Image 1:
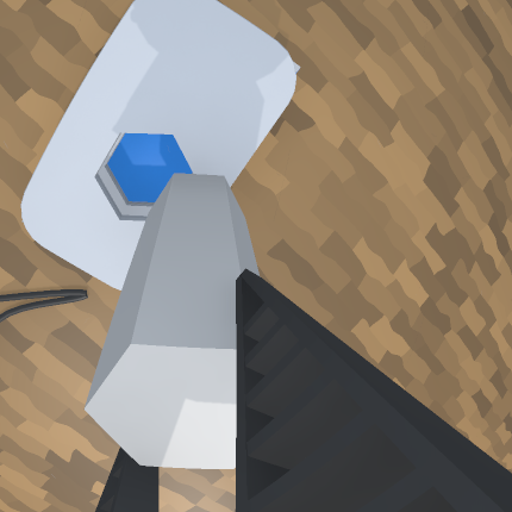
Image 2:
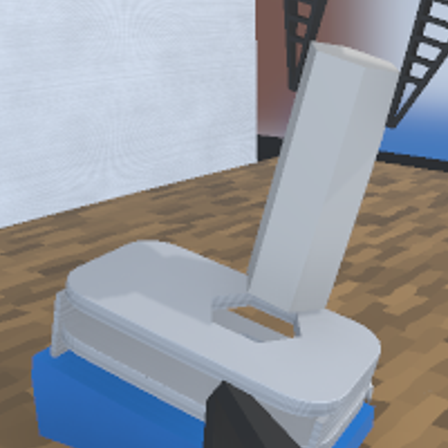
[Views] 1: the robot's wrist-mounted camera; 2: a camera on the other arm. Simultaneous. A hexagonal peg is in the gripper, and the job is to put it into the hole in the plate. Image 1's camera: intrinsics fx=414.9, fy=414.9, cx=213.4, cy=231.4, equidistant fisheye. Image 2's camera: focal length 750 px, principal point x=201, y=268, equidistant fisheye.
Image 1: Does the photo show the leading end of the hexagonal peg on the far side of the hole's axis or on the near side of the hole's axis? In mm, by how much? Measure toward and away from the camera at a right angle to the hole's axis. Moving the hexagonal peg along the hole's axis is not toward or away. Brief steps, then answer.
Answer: Image 1: leading end at x=196, y=214, hole at x=145, y=178
Image 2: leading end at x=285, y=289, hole at x=255, y=316
Let g be the gap along the axis, d the offset away from image 1's camera, and s the offset to the right in image 1
s ≈ 24.5 mm
In image 1 it looks 4.9 mm out along the axis: 0.25 g + 0.93 d - 0.26 s = 4.9
In image 2 it looks 15.2 mm out along the axis: 0.88 g + 0.02 d + 0.47 s = 15.2
Solving: g = 3.9 mm, d = 11.1 mm
Answer: Far side, 11.1 mm

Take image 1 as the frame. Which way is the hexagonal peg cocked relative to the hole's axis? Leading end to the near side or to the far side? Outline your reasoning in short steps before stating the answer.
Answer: Leading end at x=196, y=214
50 mm back along its center line: x=194, y=270
If it were straight, that would be at x=199, y=264
The difference has a component of 6.4 px to the far side
At about 2.85 px/mm, that's 6.4 / 2.85 = 2.2 mm
Its back end leans asin(2.2 / 50) = 3° that way, so its leading end points to the near side
Answer: Near side

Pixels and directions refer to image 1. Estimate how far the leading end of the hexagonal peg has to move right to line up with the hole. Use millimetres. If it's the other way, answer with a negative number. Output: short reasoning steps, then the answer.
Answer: Leading end at x=196, y=214, hole at x=145, y=178
Gap along the axis ≈ 3.8 mm
Pushed straight in, it lands at x=196, y=212
Its miss has a component of 56.6 px right
Scale that way ≈ 2.31 px/mm
Offset = 56.6 / 2.31 = 24.5 mm
Answer: -24.5

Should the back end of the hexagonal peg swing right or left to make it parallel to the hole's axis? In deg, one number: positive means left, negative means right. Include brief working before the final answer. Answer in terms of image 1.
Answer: Leading end at x=196, y=214
50 mm back along its center line: x=194, y=270
If it were straight, that would be at x=199, y=264
The difference has a component of 3.6 px left
At about 3.14 px/mm, that's 3.6 / 3.14 = 1.1 mm
Its back end leans asin(1.1 / 50) = 1° that way, so its leading end points right
Answer: -1
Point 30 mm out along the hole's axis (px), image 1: x=136, y=197
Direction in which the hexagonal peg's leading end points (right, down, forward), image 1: [-0.02, -0.39, 0.92]
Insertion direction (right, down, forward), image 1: [-0.05, -0.35, 0.93]
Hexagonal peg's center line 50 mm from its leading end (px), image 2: x=315, y=191
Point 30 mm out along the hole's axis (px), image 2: x=271, y=254
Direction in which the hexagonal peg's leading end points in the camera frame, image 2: [-0.22, 0.86, 0.46]
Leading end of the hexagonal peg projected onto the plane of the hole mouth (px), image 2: x=283, y=296

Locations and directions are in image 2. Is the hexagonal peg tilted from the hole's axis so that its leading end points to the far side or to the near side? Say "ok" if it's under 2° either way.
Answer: ok
